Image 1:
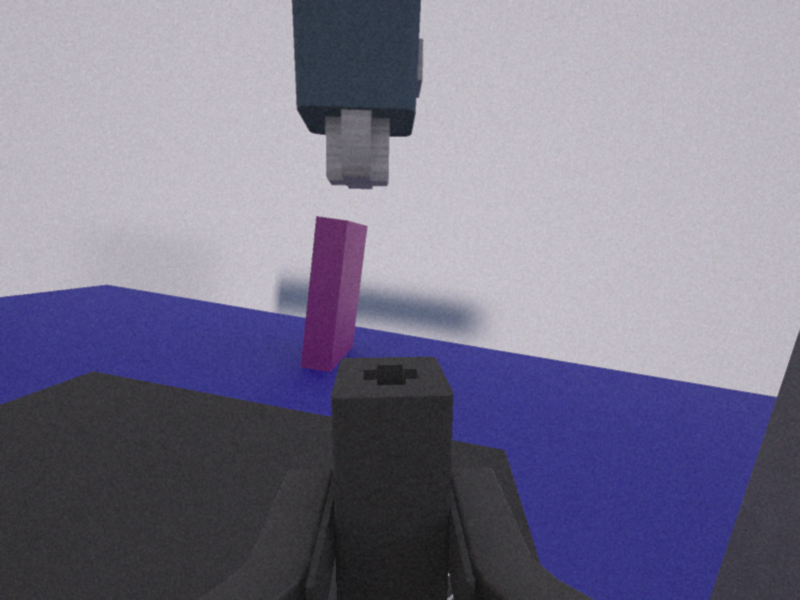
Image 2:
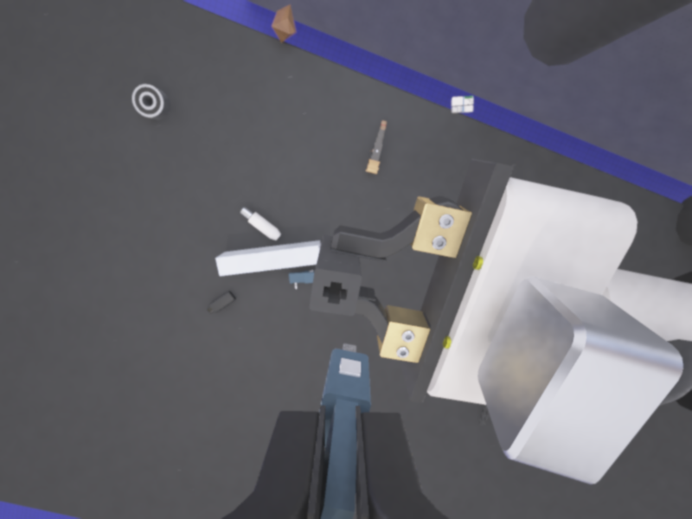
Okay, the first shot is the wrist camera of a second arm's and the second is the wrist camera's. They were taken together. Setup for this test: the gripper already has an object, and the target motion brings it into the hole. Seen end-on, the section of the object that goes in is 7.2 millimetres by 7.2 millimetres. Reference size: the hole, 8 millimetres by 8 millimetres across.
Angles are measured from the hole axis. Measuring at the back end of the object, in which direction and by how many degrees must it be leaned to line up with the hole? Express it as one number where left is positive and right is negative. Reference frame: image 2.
-3°
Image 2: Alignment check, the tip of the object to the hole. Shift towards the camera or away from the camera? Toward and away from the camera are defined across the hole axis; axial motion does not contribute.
towards
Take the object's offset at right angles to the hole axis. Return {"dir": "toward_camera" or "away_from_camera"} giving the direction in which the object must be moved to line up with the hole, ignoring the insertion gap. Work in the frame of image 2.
{"dir": "toward_camera"}
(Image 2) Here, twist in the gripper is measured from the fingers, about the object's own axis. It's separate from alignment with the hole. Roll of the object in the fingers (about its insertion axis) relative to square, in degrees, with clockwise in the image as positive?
10°
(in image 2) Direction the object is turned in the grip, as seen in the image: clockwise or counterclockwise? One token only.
clockwise
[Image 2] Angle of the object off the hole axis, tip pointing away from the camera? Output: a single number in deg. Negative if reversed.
1
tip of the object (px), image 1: [358, 183]
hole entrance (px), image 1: [390, 374]
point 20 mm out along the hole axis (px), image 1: [390, 233]
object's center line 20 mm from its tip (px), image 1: [359, 3]
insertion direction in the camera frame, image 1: [0.00, 0.99, 0.16]
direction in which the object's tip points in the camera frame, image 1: [-0.01, 1.00, 0.10]
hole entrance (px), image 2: [335, 293]
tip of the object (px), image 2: [347, 355]
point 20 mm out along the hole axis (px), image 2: [332, 327]
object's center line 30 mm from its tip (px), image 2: [337, 466]
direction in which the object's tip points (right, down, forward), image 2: [0.06, -0.34, 0.94]
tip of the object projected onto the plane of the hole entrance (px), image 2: [347, 305]
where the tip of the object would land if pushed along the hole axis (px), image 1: [361, 387]
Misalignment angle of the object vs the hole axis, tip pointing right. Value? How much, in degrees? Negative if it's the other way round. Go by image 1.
-1
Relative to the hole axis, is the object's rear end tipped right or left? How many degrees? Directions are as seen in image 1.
right, 1 degree
